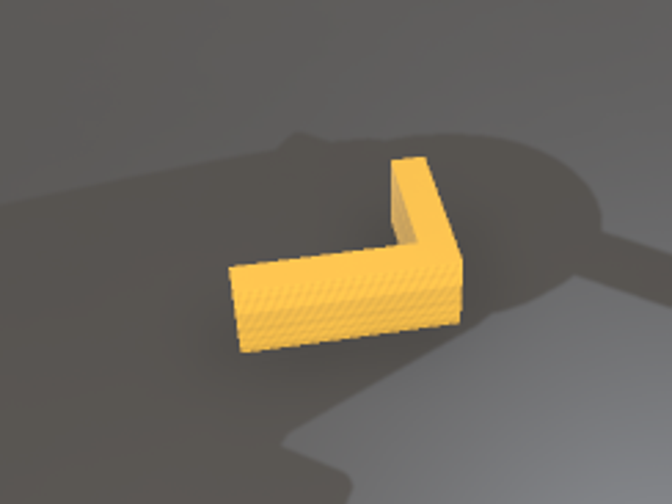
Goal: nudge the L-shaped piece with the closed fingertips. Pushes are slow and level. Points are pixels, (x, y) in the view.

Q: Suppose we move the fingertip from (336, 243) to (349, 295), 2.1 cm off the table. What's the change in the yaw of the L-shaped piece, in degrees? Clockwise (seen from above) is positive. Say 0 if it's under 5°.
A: -21
